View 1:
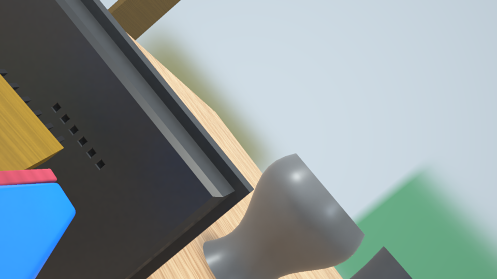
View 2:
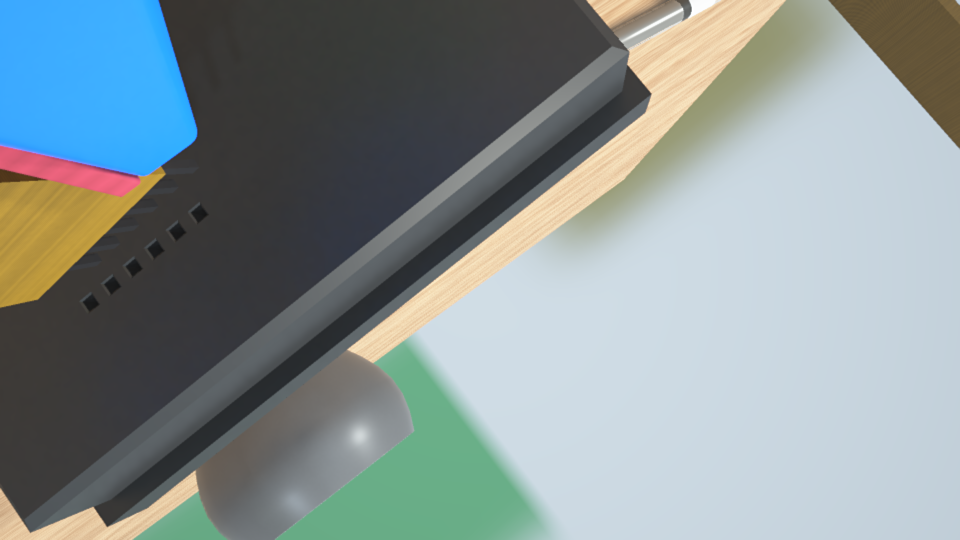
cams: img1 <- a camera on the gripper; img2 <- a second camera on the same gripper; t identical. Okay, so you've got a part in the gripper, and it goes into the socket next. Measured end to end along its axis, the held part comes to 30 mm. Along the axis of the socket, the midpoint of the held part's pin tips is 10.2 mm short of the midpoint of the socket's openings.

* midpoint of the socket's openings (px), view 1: [77, 135]
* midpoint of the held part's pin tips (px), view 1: [33, 106]
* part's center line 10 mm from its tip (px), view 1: [10, 111]
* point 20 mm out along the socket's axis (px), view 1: [20, 129]
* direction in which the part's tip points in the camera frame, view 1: [-0.08, -0.18, 0.98]
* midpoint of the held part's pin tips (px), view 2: [143, 214]
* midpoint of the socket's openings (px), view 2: [143, 258]
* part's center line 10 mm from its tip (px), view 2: [66, 223]
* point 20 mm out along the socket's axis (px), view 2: [29, 246]
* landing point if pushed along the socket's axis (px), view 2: [189, 224]
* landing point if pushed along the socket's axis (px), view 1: [61, 111]
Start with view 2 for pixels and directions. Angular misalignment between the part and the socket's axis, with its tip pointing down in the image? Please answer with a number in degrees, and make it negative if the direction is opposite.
-13
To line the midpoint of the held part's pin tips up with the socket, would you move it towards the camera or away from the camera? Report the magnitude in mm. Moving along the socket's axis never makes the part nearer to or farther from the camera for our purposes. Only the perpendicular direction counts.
5 mm away
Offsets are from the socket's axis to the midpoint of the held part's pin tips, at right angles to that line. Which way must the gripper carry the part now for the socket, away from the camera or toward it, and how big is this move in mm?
Away from the camera, 5 mm.
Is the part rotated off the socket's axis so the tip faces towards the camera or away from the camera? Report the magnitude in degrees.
12° towards
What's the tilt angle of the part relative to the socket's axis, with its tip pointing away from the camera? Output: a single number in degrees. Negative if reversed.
-12
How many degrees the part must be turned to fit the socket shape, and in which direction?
4° counterclockwise
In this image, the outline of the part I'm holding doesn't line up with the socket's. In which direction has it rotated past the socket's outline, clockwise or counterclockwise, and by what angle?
Clockwise, 4°.
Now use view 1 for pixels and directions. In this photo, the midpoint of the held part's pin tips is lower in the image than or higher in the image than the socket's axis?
higher
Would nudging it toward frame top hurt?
Yes
